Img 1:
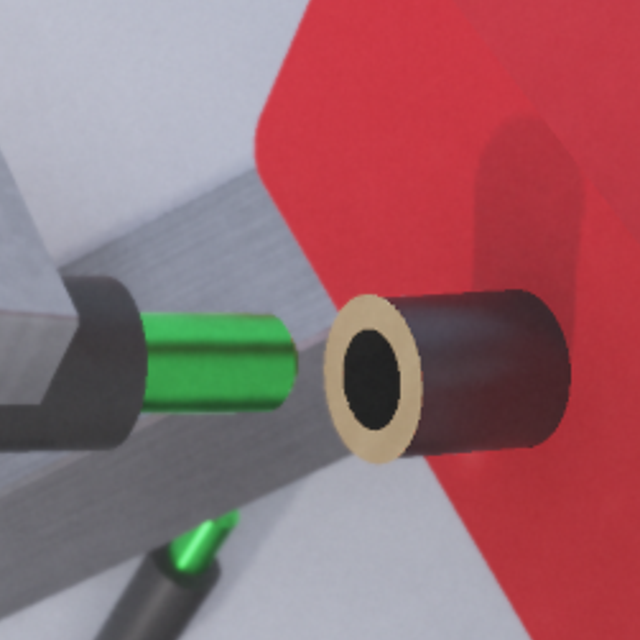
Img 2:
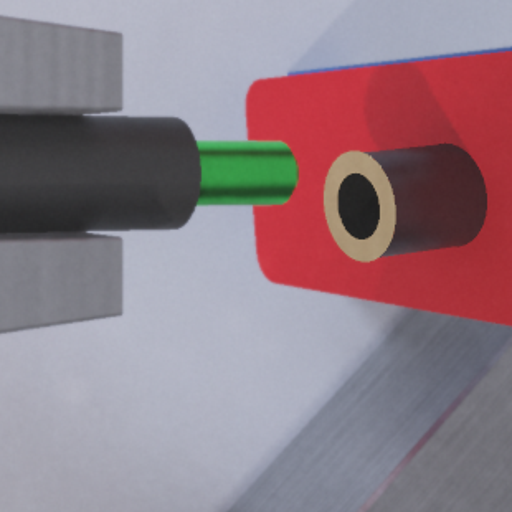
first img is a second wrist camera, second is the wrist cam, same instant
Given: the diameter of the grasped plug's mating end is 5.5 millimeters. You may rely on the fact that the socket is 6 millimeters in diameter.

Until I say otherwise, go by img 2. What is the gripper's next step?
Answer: Swing the grasped plug's rear end 5° down in the image, pivoting on its tip. Shift the grasped plug 3.6 mm down in the image and 1.8 mm away from the camera. Then push it straight in.
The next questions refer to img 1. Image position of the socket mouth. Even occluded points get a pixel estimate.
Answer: [371, 379]
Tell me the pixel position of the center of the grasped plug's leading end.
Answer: [278, 362]
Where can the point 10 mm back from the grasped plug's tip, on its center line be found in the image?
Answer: [119, 363]
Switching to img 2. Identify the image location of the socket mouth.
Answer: [358, 206]
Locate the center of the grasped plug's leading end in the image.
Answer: [286, 173]
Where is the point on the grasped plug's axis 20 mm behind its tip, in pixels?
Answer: [72, 173]
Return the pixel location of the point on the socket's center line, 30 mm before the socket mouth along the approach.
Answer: [50, 244]
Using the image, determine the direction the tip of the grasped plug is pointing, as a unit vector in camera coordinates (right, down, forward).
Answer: [0.95, 0.00, 0.33]
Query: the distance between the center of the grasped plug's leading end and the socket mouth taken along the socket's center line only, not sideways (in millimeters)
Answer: 8.2 mm
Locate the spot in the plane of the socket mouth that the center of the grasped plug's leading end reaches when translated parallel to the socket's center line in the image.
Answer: [365, 164]
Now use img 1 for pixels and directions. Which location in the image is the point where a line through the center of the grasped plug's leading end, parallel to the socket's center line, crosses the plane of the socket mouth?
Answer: [407, 353]
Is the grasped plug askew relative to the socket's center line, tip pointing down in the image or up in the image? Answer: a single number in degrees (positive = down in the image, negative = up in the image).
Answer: 3
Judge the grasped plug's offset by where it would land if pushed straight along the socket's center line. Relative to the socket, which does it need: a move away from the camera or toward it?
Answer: away
